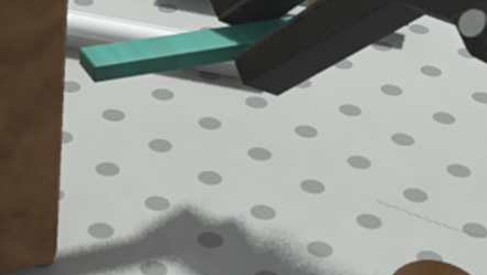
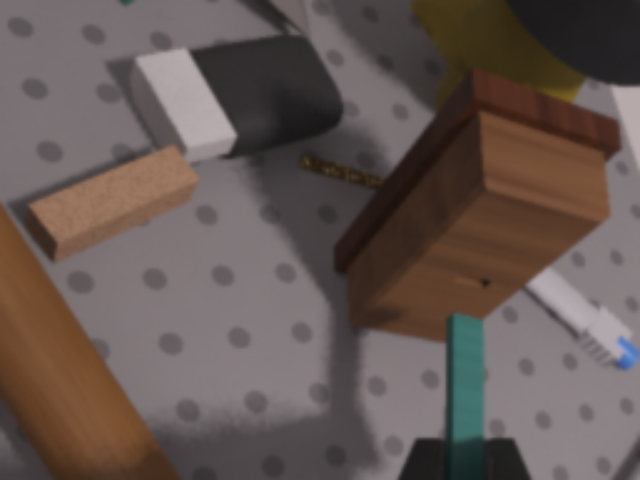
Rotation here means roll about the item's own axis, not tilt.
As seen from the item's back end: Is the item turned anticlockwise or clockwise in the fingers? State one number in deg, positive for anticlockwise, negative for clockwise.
-31
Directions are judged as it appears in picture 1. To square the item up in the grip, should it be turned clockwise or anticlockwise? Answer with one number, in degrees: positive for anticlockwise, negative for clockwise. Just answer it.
-31
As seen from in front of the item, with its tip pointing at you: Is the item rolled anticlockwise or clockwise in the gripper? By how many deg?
31° anticlockwise
